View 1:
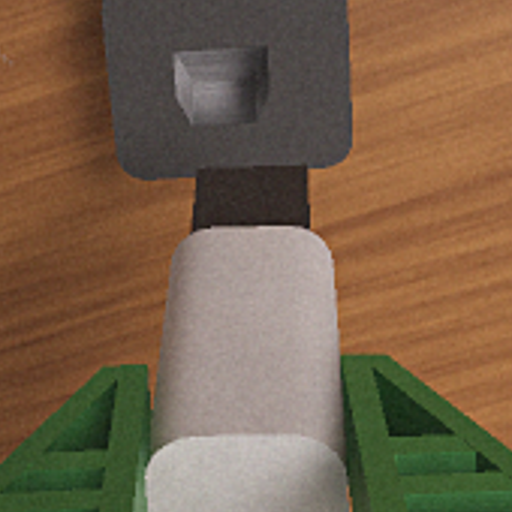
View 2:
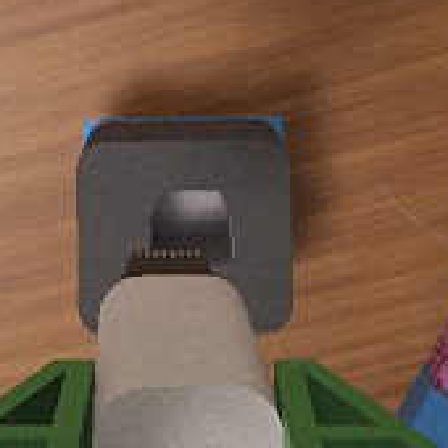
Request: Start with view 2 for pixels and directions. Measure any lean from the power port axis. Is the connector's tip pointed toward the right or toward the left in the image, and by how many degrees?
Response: Toward the left, 3°
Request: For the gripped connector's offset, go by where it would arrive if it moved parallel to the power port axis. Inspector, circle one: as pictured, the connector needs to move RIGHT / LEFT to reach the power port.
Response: Right
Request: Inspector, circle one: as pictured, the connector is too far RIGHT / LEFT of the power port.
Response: Left
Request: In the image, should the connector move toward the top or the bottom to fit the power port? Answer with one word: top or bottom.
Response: bottom
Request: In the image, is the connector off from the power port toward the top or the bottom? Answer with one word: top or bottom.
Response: top
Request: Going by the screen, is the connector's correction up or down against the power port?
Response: The correction is down on the screen.
